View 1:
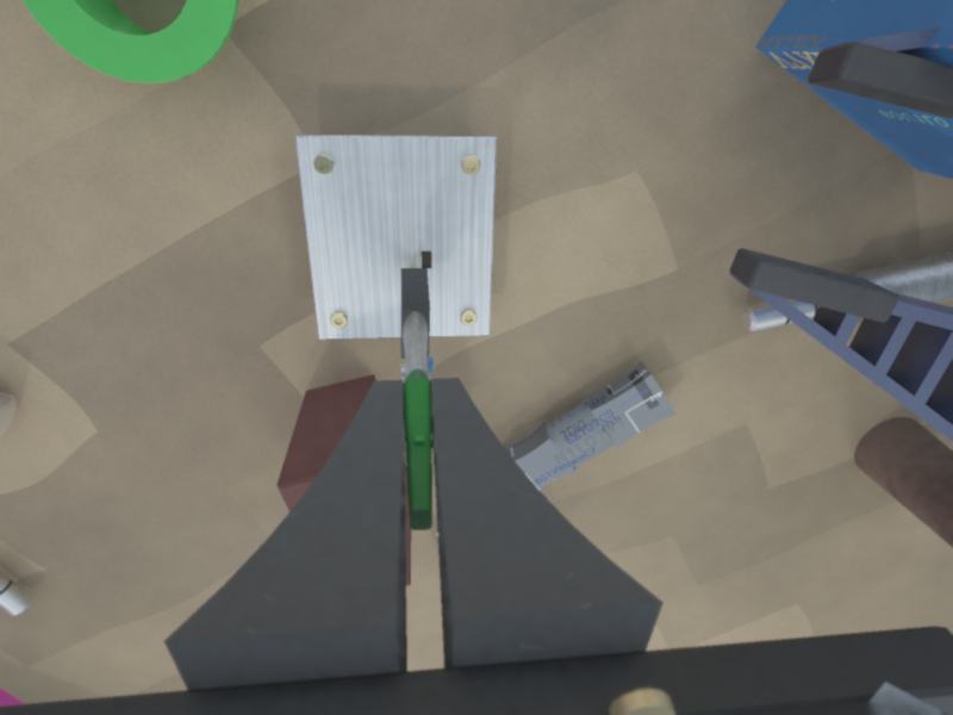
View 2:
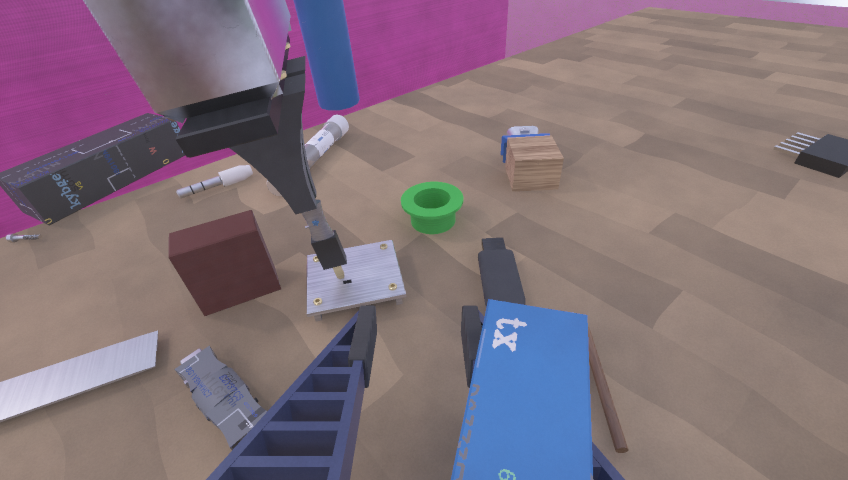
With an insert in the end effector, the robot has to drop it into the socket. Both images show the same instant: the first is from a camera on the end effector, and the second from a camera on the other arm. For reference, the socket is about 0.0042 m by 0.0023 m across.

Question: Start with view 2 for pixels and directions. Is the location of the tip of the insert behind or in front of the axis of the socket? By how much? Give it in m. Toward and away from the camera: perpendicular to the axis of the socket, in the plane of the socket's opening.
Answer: 0.0034 m behind
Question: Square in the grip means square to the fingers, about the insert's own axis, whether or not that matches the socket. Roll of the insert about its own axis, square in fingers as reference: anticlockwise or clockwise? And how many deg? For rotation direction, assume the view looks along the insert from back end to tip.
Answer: 2° clockwise
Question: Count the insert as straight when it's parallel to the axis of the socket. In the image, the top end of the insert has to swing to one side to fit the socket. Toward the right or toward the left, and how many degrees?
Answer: Toward the right, 7°
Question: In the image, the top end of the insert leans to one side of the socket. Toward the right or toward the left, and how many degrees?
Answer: Toward the left, 7°
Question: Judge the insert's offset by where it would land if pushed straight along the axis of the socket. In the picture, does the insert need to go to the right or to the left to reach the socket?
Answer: It needs to go to the right.
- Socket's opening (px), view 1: (426, 259)
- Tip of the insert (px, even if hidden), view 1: (413, 270)
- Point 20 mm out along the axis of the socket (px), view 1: (428, 291)
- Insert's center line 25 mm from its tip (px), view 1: (415, 326)
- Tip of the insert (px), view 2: (341, 278)
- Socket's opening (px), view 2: (347, 281)
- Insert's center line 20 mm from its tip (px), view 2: (328, 248)
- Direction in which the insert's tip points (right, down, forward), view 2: [0.17, 0.74, 0.65]
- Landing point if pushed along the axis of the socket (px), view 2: (342, 278)
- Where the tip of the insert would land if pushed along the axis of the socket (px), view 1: (413, 270)
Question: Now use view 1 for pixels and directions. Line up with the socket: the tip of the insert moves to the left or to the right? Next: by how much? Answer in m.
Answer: 0.0031 m right
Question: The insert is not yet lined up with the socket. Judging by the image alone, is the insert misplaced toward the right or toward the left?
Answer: Toward the left
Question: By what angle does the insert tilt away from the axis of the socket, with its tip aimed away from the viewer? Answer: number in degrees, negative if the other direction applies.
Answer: -7
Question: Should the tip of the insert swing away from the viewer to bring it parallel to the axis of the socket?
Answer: Yes
